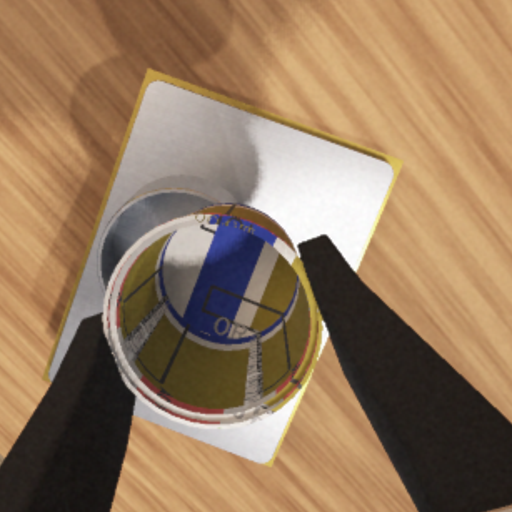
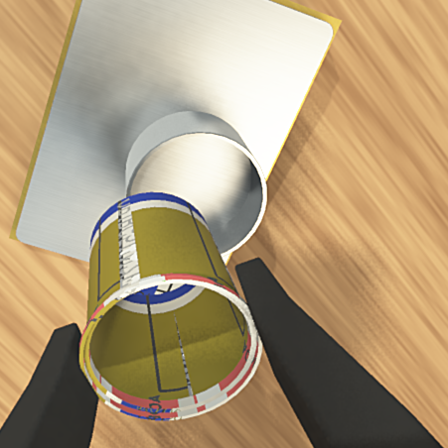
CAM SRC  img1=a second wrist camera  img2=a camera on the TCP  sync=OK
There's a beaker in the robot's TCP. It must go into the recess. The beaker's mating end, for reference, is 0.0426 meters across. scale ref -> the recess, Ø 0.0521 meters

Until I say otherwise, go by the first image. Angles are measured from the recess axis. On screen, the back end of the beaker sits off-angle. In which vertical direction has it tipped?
Up

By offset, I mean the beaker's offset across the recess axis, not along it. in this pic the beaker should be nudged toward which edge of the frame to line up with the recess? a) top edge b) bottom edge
b

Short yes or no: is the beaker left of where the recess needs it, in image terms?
No

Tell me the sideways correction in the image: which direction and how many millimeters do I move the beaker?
Left, 19.0 mm

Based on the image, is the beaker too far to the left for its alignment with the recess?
No

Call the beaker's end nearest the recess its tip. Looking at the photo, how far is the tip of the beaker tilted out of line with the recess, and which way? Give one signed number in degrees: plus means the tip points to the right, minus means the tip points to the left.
3°

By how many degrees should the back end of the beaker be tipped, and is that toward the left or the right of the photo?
3°, toward the right.
